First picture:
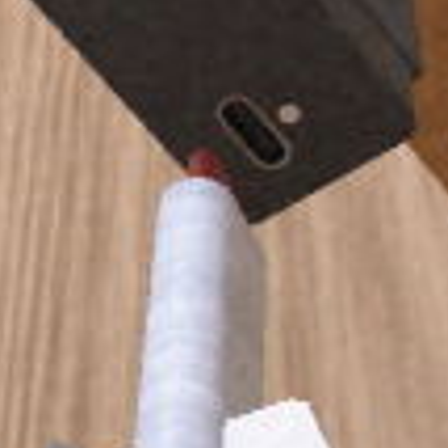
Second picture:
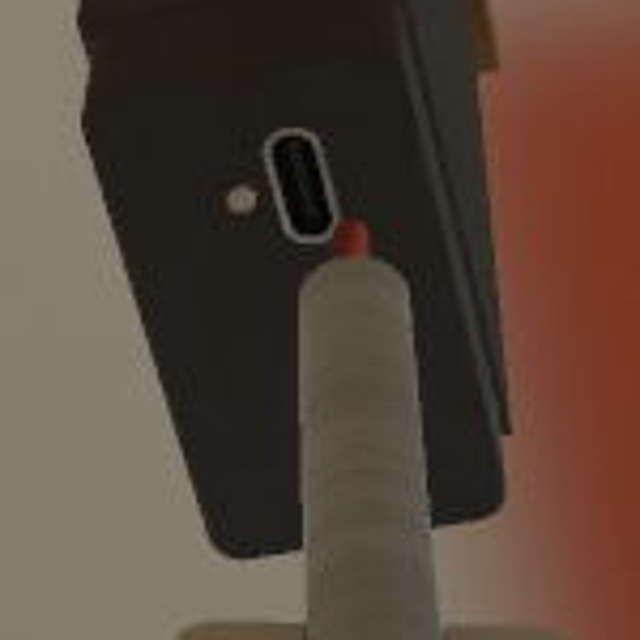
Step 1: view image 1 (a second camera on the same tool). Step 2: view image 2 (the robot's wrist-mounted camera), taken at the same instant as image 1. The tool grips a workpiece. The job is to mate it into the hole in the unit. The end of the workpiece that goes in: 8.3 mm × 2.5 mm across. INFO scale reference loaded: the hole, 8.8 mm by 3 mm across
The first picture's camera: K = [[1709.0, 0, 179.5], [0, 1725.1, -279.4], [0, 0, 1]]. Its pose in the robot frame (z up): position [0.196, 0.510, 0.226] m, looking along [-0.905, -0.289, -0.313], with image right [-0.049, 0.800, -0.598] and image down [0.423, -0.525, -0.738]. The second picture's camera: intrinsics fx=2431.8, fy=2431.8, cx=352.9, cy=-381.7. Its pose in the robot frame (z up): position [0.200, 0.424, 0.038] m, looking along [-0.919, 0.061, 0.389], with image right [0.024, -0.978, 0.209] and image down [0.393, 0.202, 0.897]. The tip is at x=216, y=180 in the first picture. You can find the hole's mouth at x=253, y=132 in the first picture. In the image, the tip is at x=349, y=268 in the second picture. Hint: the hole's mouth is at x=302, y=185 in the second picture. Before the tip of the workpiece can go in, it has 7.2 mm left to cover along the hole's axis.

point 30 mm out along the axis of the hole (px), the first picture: x=254, y=361
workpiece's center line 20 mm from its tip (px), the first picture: x=206, y=339
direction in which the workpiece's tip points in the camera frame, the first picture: [0.06, -0.43, 0.90]
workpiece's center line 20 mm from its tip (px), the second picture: x=361, y=481
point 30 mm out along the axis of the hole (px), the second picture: x=296, y=499
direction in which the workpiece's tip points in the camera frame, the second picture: [-0.04, -0.39, 0.92]
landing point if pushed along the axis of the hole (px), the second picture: x=348, y=202
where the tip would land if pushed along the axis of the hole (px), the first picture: x=217, y=131

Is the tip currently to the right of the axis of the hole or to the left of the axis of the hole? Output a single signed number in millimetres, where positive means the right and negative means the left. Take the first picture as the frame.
-3.6

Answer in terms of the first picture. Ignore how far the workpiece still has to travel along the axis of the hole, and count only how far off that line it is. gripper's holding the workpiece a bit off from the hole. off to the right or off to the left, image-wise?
to the left

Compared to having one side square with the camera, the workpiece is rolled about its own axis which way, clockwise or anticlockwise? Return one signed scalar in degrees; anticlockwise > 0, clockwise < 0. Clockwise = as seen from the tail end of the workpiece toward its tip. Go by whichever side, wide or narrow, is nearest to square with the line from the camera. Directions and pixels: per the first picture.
26.7

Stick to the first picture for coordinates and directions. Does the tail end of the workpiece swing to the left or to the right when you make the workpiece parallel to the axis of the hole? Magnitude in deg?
1.4 deg right

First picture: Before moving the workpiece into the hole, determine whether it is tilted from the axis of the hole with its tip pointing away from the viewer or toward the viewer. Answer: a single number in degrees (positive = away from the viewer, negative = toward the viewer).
-1.1

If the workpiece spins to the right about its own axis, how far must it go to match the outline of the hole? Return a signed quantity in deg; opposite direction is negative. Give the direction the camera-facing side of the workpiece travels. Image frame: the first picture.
-12.4

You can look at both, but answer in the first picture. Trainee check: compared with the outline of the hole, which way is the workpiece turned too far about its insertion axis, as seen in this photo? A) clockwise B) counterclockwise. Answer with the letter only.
A

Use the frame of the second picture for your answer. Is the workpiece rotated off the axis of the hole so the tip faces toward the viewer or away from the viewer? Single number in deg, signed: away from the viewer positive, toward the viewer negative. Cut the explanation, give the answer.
0.4
